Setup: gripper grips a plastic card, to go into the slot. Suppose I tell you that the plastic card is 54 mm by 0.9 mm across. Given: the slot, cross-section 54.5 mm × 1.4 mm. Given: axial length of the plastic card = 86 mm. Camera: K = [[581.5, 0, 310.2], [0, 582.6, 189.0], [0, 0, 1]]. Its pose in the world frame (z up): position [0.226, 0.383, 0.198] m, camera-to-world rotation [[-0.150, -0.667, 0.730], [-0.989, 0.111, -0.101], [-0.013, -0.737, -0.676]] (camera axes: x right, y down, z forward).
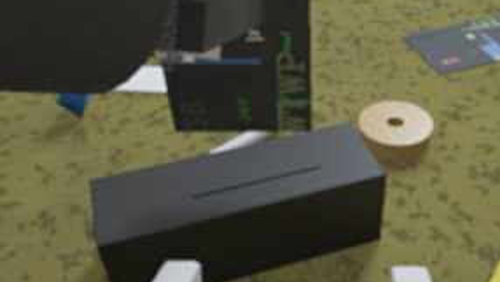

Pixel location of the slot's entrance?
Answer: (257, 181)

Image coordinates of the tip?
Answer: (243, 131)

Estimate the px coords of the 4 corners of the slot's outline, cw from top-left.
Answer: (193, 196), (317, 166), (318, 168), (194, 198)

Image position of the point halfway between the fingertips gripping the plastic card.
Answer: (212, 8)

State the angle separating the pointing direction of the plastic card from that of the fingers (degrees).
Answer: 57.9 deg

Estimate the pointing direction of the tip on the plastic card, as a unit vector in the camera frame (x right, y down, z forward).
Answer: [0.01, 0.74, 0.68]

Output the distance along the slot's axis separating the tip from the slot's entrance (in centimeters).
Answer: 2.0 cm

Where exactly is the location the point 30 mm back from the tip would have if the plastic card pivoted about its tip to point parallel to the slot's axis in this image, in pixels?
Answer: (235, 64)

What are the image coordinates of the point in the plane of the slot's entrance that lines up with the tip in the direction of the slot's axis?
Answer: (248, 171)

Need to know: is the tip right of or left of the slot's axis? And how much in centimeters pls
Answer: left, 0.4 cm

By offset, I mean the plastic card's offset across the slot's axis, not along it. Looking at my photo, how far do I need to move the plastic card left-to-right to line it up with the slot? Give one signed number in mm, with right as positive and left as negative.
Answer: +4 mm

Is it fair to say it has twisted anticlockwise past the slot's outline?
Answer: No

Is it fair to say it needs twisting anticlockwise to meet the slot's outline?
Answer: Yes

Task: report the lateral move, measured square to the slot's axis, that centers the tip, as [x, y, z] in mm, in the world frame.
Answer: [-7.5, -3.5, 0.0]

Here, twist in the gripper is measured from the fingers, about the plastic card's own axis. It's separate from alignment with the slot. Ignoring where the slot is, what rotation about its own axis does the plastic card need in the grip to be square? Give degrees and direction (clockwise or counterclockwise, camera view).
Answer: 24.5° clockwise

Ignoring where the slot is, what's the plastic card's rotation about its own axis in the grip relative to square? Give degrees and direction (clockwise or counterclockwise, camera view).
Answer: 24.5° counterclockwise

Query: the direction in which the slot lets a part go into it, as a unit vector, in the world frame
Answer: [0.00, 0.00, -1.00]

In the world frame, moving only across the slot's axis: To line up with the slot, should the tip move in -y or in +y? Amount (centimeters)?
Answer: -y, 0.3 cm

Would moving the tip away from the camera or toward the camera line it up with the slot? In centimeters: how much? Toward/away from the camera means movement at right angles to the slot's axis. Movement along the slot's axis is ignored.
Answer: toward, 0.7 cm

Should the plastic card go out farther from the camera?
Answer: No

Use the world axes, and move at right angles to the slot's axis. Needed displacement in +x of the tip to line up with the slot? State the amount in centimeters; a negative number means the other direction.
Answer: -0.7

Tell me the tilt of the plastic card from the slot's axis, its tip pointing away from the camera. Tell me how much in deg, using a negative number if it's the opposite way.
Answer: 0.0

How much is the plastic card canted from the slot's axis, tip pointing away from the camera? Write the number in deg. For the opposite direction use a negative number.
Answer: 0.0

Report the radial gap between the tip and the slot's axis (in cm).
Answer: 0.8 cm
